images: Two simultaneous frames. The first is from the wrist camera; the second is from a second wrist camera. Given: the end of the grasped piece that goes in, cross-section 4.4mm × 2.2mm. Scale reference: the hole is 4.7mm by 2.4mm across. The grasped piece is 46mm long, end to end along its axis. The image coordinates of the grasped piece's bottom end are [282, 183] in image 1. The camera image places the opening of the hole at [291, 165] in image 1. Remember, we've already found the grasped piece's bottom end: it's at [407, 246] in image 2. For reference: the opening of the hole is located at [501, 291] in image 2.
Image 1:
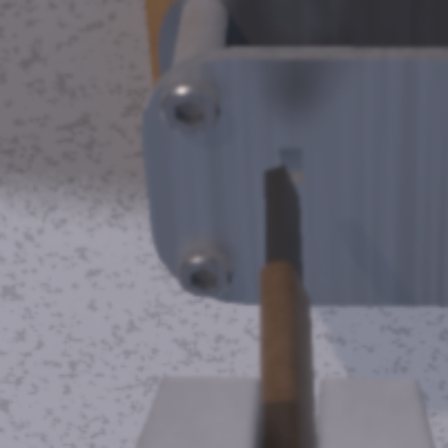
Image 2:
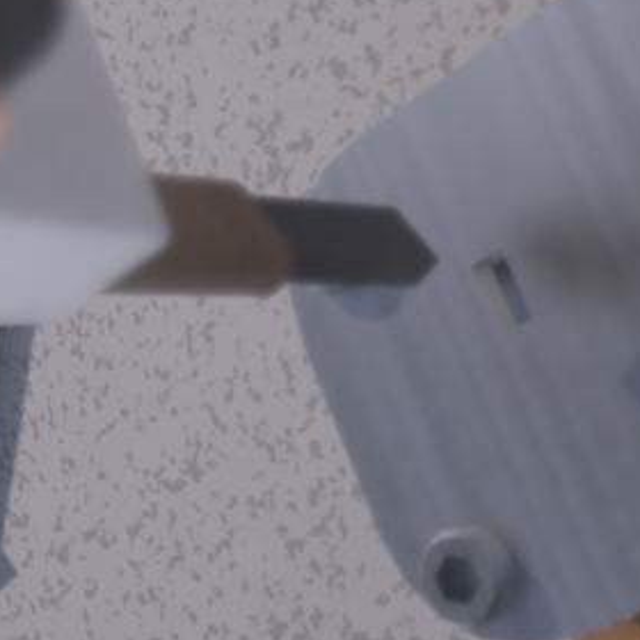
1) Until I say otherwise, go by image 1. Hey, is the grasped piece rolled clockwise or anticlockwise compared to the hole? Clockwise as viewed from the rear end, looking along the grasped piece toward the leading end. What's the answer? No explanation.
Anticlockwise
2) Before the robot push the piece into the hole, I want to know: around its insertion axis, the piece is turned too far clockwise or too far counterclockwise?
Too far counterclockwise
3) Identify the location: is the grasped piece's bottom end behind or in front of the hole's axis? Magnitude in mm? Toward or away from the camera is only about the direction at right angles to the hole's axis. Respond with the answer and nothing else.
In front, 3.3 mm
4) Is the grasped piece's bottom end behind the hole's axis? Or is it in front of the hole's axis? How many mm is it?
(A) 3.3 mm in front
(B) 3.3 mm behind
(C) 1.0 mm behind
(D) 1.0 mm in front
A
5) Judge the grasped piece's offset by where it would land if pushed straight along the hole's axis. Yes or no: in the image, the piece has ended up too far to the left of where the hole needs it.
Yes
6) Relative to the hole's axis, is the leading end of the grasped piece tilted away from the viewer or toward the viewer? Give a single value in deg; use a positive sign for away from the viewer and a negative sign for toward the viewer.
1
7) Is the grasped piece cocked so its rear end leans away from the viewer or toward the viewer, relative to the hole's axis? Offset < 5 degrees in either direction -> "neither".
neither
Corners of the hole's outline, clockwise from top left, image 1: [278, 147], [302, 148], [303, 182], [280, 182]
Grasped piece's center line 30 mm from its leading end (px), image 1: [288, 402]
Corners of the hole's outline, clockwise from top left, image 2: [471, 266], [501, 248], [532, 317], [501, 335]
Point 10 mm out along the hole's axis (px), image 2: [402, 295]
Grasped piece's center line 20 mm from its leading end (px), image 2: [193, 234]
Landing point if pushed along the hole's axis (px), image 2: [474, 246]
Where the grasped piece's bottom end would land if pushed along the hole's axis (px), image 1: [285, 140]
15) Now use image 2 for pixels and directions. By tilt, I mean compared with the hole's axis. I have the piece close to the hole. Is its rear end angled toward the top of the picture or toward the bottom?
Top
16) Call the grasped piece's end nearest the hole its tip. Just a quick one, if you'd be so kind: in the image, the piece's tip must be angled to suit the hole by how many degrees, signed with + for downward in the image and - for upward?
-2°
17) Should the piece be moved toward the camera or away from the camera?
toward the camera
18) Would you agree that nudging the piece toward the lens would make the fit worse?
No
